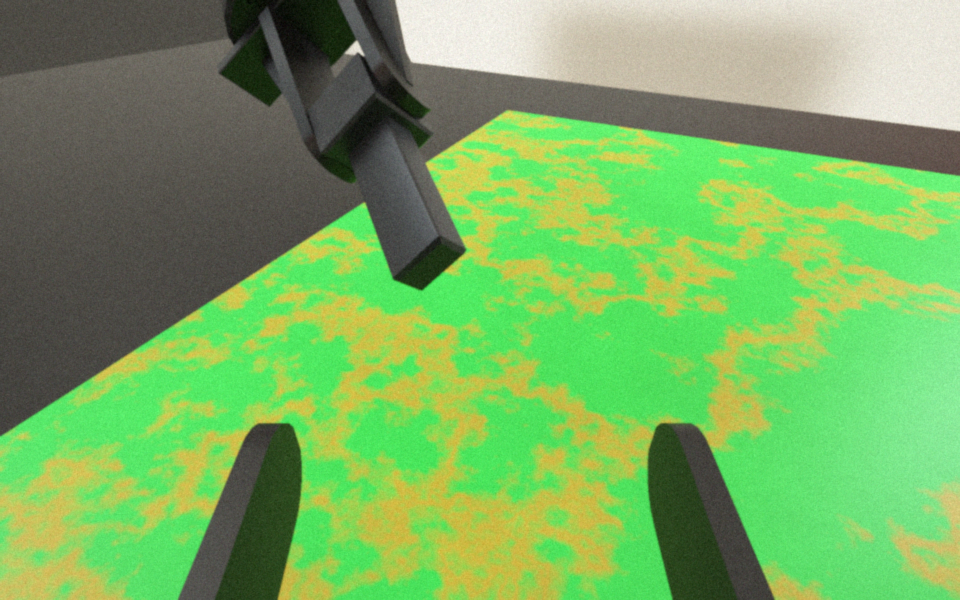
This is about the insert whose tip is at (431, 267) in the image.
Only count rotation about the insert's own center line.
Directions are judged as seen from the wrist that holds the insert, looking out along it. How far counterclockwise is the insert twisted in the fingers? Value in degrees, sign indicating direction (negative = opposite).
-3.5
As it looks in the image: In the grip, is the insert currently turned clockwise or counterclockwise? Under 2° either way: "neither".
counterclockwise
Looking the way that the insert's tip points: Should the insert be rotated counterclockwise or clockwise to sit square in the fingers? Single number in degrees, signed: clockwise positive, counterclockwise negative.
-3.5
